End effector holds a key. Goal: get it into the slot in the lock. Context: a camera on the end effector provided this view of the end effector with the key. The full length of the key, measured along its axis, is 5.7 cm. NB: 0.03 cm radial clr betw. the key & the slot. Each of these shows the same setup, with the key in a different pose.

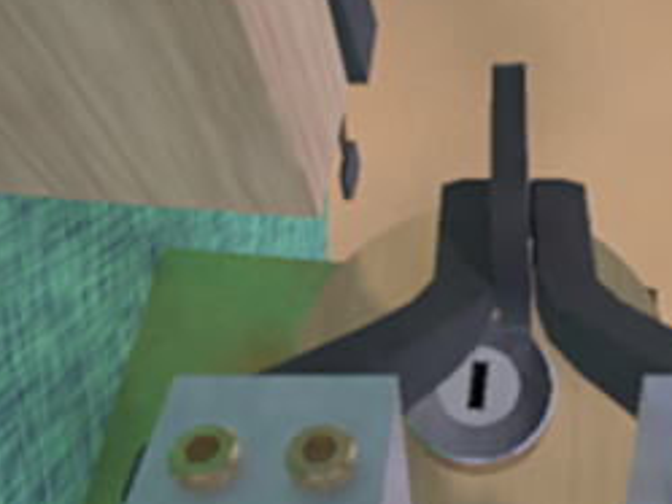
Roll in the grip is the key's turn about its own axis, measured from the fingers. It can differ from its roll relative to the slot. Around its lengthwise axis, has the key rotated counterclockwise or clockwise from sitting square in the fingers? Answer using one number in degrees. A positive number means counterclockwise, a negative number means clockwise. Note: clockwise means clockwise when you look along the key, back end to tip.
0

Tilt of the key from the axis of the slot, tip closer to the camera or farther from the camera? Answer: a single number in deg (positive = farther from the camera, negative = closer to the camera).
2

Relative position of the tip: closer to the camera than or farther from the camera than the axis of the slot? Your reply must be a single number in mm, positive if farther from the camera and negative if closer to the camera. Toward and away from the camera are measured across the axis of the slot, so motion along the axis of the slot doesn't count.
-0.7
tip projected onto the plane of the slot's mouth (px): (519, 389)
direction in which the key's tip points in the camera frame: [0.05, 0.45, 0.89]

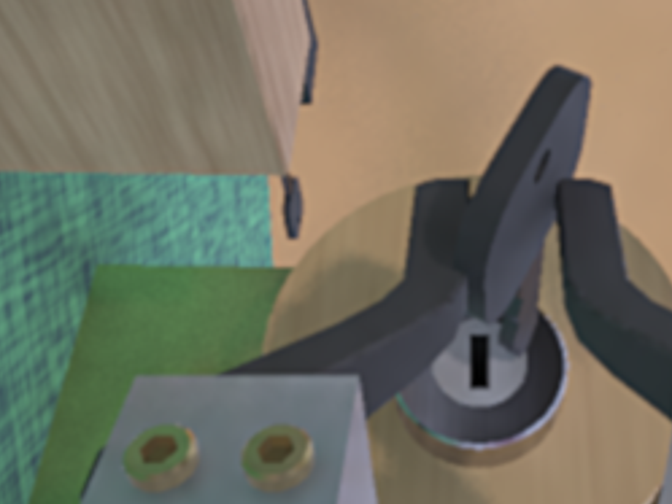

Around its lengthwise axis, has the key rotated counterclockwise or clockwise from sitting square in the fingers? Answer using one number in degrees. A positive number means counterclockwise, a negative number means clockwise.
-27

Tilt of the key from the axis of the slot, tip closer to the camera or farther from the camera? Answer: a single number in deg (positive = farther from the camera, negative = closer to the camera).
5

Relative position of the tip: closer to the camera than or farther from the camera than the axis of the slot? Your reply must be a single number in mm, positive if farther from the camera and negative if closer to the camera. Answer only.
1.8
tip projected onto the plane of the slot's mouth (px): (516, 353)
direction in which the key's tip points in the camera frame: [0.00, 0.48, 0.88]

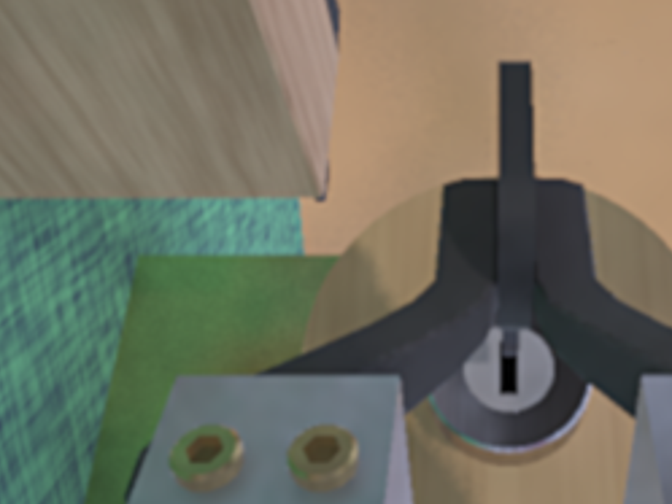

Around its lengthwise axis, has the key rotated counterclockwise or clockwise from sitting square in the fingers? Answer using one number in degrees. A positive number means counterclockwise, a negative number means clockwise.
0

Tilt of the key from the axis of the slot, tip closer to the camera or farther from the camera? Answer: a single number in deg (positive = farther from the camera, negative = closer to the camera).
0

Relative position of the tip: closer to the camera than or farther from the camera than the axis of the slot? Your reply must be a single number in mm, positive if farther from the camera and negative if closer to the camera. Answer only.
0.0
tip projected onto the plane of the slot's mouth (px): (508, 367)
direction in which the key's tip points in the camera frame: [0.00, 0.48, 0.88]

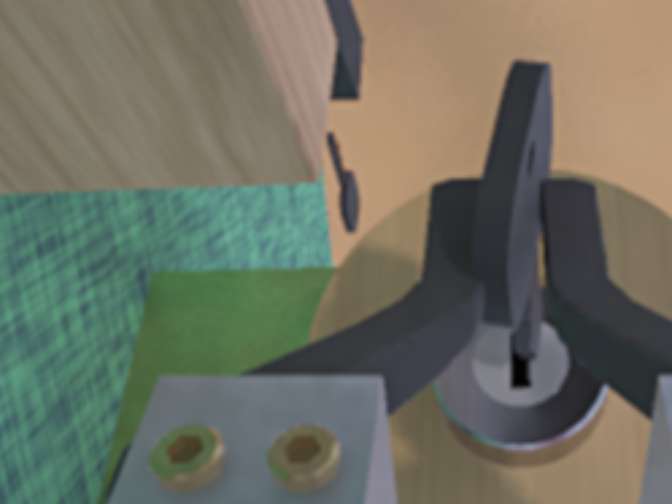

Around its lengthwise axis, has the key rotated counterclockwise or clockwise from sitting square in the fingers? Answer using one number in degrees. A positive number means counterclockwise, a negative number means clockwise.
-11

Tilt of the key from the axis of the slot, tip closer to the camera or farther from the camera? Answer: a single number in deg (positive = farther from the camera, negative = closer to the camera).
2

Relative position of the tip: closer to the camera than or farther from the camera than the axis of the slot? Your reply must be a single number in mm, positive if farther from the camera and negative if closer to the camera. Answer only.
1.4
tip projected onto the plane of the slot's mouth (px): (530, 351)
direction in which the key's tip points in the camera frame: [0.06, 0.49, 0.87]

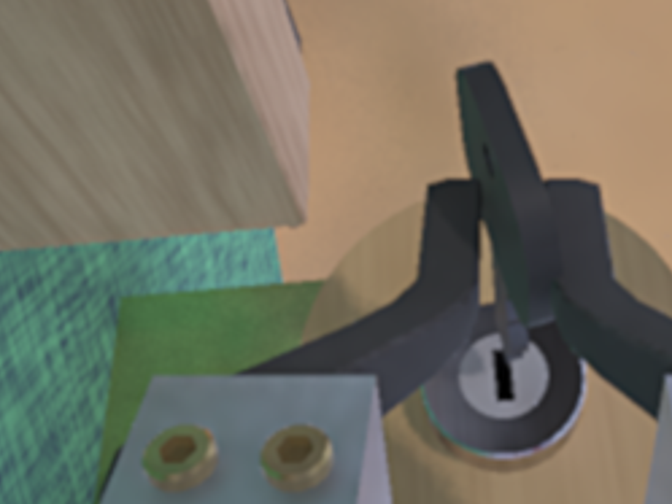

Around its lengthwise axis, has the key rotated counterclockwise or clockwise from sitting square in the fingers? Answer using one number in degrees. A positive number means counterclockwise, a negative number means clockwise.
17

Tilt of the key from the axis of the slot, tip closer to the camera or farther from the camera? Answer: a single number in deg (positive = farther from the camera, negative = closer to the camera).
-1

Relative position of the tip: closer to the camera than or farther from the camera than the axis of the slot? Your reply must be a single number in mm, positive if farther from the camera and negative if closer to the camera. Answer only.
-0.7
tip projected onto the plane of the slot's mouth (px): (512, 378)
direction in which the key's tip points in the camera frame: [0.03, 0.50, 0.87]

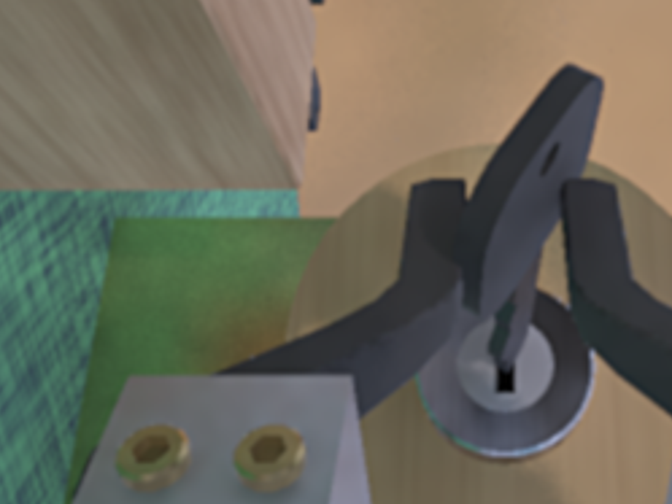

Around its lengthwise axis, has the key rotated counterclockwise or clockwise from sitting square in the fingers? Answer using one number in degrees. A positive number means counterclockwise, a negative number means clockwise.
-31

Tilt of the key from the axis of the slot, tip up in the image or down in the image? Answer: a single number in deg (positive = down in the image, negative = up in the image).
10

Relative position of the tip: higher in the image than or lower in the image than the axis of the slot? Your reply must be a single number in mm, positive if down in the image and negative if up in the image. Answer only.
-0.2
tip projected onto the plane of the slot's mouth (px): (505, 362)
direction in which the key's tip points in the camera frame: [-0.05, 0.53, 0.85]

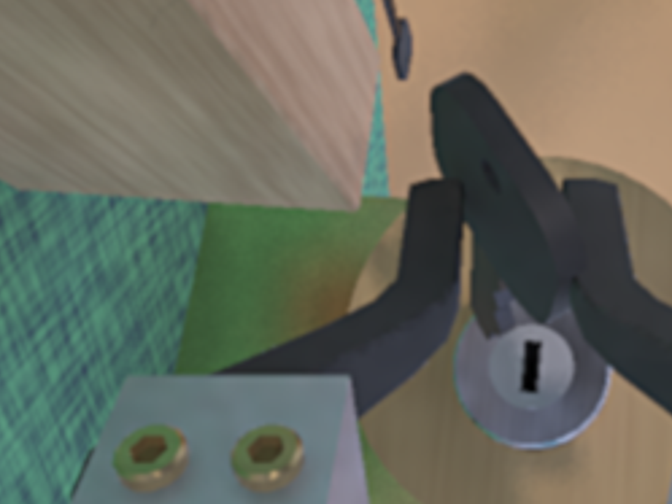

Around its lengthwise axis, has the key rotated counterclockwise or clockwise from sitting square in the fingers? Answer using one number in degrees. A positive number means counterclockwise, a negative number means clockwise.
31

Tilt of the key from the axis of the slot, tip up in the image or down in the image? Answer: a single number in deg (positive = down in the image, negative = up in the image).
7

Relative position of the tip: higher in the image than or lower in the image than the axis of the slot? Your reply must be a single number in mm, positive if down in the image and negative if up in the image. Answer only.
-3.1
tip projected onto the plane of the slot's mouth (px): (499, 349)
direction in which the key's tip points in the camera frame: [-0.04, 0.41, 0.91]

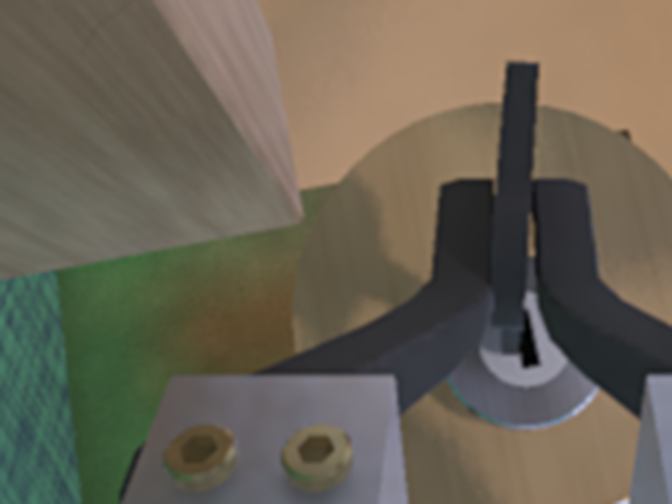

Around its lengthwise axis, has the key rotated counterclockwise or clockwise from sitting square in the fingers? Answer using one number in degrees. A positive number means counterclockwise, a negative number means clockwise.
-4

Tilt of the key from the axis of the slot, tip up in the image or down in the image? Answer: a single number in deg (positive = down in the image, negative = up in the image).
15

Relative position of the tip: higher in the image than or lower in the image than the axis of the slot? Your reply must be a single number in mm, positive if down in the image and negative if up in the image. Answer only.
1.5
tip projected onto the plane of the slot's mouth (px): (509, 348)
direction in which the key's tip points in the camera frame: [0.00, 0.48, 0.88]
